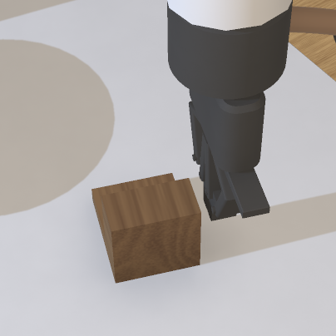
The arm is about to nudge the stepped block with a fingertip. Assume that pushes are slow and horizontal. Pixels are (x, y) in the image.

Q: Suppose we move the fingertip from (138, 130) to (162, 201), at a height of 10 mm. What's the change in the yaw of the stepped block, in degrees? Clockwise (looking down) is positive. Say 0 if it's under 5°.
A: 7

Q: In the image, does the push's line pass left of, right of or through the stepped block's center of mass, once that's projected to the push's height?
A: Right of it

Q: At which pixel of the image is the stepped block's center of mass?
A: (148, 225)
